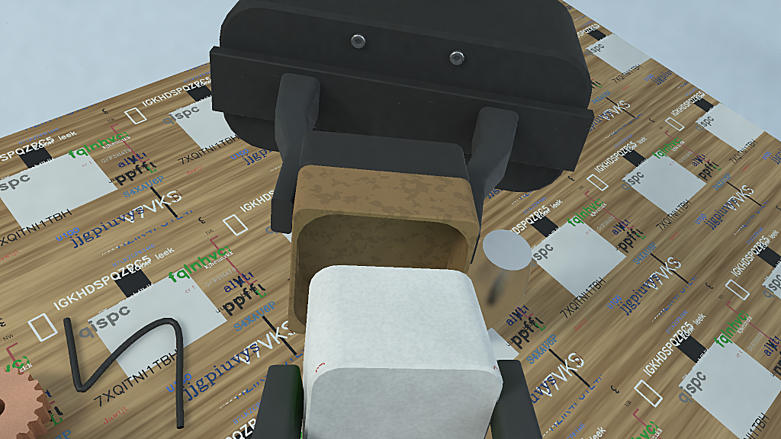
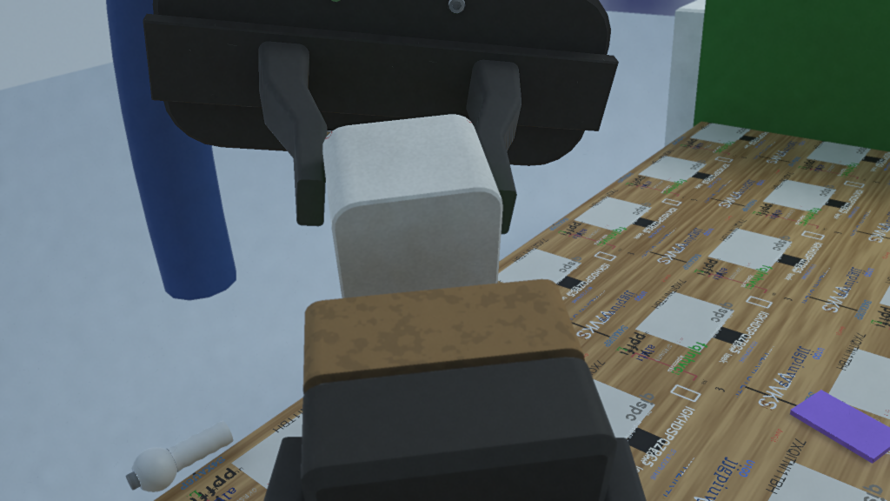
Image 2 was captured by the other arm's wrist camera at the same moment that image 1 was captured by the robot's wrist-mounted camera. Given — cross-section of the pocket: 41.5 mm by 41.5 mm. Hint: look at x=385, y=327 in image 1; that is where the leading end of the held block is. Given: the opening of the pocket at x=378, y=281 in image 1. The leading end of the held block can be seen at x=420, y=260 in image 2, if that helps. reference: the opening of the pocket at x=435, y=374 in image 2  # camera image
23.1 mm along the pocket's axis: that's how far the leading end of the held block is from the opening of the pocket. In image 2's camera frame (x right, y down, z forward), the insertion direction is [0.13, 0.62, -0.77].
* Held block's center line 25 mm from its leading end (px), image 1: x=398, y=423
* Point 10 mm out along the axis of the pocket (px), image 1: x=378, y=311
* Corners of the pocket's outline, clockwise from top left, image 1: x=298, y=211, x=476, y=225, x=444, y=340, x=292, y=331
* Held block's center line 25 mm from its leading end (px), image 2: x=402, y=185
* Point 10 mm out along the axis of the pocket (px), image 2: x=429, y=337
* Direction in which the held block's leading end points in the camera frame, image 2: [0.19, 0.68, -0.71]
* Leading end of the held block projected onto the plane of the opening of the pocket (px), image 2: x=434, y=340
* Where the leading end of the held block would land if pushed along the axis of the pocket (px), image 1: x=382, y=254

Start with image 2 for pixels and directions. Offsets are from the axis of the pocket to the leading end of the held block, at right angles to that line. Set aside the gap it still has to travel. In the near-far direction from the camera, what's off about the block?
It's too near the camera.

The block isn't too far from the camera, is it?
No, it isn't.

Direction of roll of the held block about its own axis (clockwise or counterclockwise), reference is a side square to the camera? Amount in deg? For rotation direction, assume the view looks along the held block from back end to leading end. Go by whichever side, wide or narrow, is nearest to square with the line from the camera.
Counterclockwise, 8°

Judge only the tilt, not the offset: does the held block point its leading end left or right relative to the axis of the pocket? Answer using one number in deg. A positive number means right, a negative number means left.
3

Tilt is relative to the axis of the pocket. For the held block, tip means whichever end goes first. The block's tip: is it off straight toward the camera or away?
Away, by 5°.

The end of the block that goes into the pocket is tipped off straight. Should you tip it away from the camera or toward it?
toward

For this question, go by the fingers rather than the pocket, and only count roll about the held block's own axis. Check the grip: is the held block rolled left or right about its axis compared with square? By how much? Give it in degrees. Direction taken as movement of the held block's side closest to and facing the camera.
Left, 9°
